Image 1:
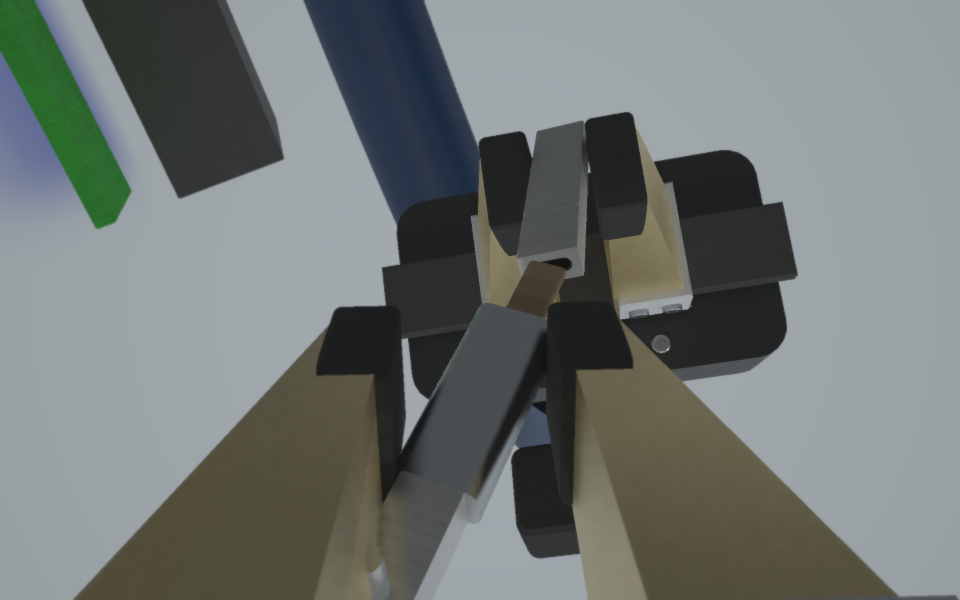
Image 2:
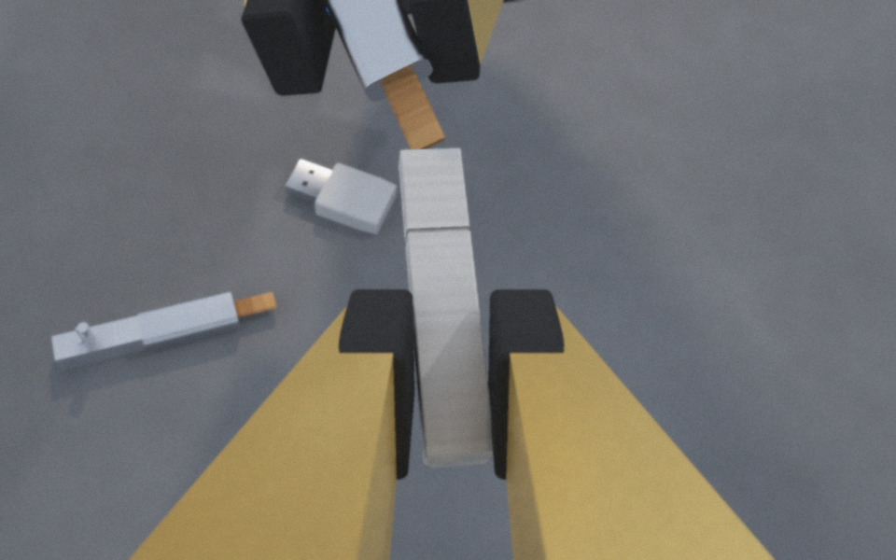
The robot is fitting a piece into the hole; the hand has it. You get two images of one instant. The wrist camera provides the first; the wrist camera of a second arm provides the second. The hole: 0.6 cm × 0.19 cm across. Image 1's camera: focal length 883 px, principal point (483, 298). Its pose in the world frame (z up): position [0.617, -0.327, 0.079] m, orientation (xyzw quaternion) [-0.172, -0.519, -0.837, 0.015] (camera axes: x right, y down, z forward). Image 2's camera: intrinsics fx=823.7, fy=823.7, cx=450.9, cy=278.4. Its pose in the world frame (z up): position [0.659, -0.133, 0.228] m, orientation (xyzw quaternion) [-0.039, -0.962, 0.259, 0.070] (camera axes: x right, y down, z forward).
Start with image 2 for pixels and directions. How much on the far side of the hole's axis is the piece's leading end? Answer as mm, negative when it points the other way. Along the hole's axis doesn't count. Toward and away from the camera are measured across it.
2
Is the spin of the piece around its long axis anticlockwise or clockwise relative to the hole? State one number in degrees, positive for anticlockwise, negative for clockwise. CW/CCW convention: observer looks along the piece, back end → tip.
-18
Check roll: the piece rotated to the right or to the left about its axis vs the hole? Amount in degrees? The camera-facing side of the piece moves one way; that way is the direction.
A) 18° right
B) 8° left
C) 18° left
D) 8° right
C
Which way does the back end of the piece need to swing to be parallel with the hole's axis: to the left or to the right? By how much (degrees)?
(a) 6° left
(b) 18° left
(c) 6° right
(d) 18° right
d
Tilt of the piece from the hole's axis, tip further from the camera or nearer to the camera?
further
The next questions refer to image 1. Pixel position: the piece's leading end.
(548, 267)
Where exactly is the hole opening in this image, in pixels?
(550, 267)
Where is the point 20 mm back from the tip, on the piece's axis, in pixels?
(495, 373)
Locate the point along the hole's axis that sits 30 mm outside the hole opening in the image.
(536, 403)
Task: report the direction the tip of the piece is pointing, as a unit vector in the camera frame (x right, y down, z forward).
[0.38, -0.70, 0.61]
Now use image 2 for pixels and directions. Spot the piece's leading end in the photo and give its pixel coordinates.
(429, 146)
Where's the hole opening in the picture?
(429, 158)
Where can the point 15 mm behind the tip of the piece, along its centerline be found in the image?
(391, 64)
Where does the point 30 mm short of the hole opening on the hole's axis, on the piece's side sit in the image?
(413, 1)
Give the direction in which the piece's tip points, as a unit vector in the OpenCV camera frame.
[0.40, 0.90, -0.19]
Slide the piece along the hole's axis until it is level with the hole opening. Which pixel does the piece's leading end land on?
(431, 164)
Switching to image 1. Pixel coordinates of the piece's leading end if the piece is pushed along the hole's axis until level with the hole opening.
(549, 255)
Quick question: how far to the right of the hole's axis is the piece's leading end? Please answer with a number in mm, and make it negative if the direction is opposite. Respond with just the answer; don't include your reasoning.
0
